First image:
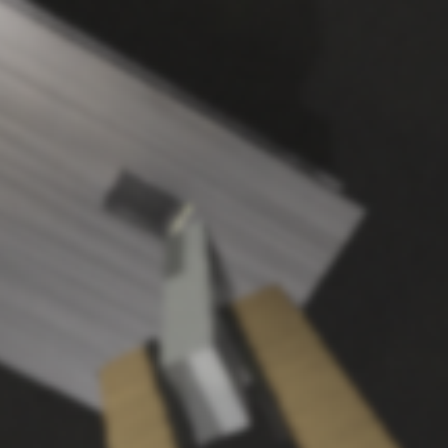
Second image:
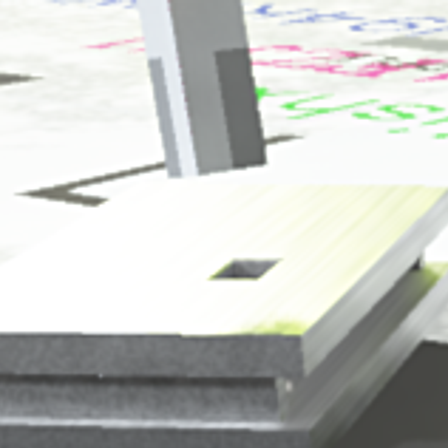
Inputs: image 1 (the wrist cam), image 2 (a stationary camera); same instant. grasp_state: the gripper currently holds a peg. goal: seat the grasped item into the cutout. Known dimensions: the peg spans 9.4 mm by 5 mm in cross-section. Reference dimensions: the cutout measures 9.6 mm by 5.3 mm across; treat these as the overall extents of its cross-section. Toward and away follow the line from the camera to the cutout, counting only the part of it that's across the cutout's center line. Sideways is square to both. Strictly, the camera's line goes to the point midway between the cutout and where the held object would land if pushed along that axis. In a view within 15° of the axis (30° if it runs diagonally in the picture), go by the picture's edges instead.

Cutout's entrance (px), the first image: (145, 206)
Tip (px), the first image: (199, 261)
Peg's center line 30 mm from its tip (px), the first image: (206, 395)
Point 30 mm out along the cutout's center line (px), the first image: (189, 308)
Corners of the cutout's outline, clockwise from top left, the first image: (124, 170), (188, 206), (166, 240), (101, 206)
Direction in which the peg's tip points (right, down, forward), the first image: [0.16, -0.29, 0.94]
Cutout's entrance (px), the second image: (244, 269)
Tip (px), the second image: (218, 172)
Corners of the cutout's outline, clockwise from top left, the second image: (207, 280), (234, 258), (281, 259), (256, 280)
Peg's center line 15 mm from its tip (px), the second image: (193, 22)
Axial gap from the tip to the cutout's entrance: 11.5 mm
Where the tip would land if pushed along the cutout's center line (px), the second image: (229, 281)
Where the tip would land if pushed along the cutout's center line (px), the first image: (181, 226)
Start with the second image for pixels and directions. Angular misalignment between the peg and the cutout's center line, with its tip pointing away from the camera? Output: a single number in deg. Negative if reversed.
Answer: -9
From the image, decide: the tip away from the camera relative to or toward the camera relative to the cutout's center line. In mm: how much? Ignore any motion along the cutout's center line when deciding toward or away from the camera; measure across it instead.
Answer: Toward, 5.2 mm
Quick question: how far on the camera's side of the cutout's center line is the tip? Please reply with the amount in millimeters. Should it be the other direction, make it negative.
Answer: 5.2
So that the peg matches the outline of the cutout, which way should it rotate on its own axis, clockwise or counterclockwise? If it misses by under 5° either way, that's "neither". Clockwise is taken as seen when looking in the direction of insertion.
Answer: Counterclockwise
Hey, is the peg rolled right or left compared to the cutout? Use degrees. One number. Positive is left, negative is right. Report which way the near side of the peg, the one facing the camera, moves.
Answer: 33
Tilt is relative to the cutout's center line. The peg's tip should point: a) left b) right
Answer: a
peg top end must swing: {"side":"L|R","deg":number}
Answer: {"side":"R","deg":4}
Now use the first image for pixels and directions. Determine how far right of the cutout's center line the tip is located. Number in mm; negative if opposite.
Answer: 3.0
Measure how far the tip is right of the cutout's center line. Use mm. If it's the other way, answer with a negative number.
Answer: 3.0
